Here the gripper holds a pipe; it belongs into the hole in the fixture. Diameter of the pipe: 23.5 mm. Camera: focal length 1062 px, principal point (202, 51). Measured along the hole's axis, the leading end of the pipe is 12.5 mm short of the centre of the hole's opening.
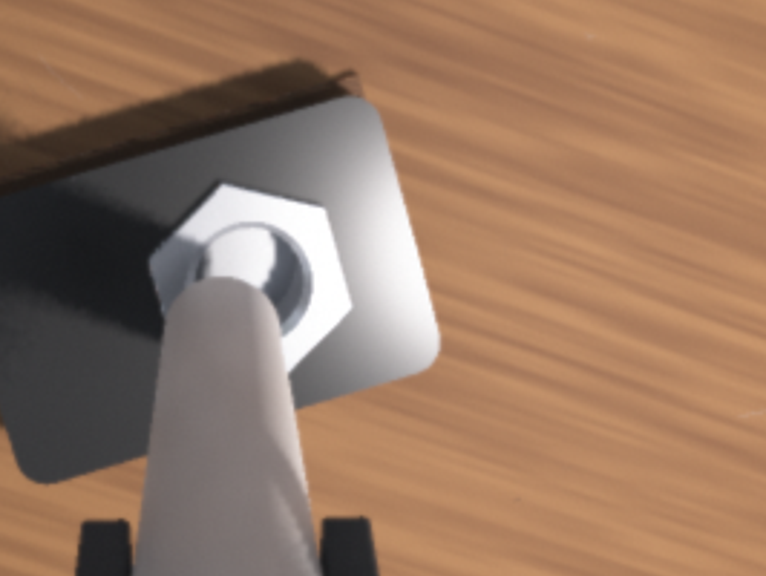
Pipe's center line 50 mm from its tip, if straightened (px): (250, 438)
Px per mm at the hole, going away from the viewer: 4.5
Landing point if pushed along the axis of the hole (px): (216, 313)
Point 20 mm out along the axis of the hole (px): (262, 314)

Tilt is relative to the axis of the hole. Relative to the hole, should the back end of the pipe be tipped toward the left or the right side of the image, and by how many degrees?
Toward the right side, 5 degrees

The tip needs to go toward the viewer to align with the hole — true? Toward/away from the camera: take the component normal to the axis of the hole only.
Yes

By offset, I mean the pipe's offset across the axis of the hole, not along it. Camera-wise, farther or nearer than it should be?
Farther

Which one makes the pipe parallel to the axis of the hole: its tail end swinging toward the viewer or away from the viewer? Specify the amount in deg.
0 degrees

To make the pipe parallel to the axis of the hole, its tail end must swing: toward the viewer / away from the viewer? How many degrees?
0 degrees
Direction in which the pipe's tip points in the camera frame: [0.01, -0.10, 0.99]
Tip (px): (222, 332)
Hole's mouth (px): (250, 284)
